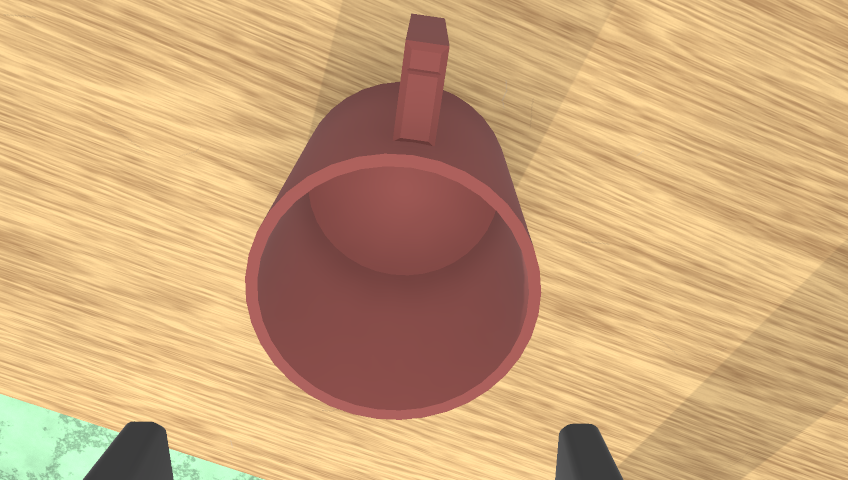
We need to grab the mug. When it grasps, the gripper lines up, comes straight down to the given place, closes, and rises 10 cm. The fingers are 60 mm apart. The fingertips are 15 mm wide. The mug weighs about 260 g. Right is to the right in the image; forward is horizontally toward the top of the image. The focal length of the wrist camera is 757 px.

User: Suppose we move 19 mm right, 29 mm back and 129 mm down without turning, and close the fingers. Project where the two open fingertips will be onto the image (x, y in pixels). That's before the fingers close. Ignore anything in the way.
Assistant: (364, 274) and (548, 274)

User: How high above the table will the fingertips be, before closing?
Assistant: 72 mm

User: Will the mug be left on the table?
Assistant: No.
